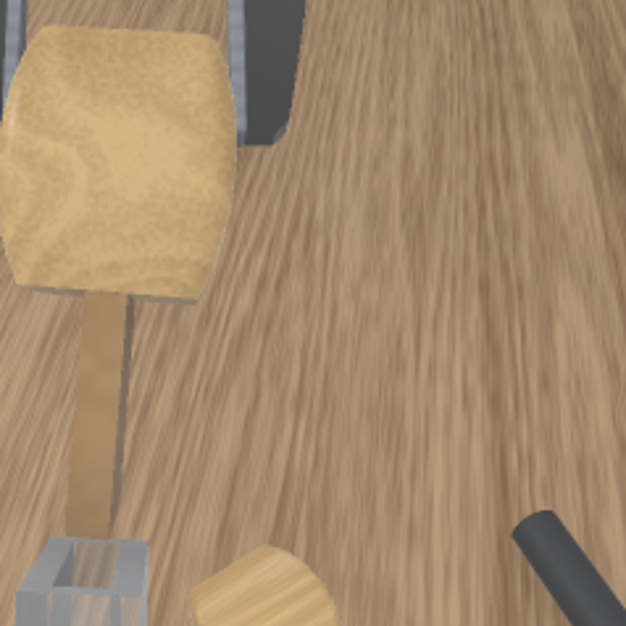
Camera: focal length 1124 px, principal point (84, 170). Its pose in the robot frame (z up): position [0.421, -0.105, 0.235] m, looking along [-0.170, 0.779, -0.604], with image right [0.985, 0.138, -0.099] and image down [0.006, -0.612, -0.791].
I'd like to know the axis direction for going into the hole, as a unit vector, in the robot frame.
[0.00, -0.72, -0.69]
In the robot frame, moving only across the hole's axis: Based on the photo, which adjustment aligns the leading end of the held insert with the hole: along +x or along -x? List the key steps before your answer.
Move right ≈ -0.2 mm, along [0.99, 0.11, -0.11]
Move farther from the camera ≈ -5.8 mm, along [-0.15, 0.68, -0.71]
x: -0.2 × 0.99 + -5.8 × -0.15 = 0.7 mm
=> +x
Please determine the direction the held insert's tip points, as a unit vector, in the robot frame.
[-0.05, -0.72, -0.69]
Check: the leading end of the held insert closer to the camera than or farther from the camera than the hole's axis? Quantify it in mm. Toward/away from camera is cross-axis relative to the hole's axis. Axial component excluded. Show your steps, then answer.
Tip at (93, 521), hole at (90, 562)
Gap along the axis ≈ 2.7 mm
Pushed straight in, it lands at (93, 550)
Its miss has a component of 12.1 px farther from the camera
Scale that way ≈ 2.1 px/mm
Offset = 12.1 / 2.1 = 5.8 mm
=> 5.8 mm farther
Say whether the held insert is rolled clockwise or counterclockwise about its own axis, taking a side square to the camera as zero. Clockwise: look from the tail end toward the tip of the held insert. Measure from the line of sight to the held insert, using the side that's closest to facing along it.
clockwise
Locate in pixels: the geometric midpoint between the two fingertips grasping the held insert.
(123, 140)
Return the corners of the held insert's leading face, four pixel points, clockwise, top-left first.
(82, 505), (118, 509), (107, 540), (65, 536)
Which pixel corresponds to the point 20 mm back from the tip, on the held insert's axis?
(110, 314)
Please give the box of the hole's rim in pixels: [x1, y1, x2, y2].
[51, 541, 122, 588]
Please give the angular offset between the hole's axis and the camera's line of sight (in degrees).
79
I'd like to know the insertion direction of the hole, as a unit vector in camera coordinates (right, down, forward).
[-0.03, 0.99, -0.14]
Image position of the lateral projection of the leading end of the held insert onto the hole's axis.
(91, 531)
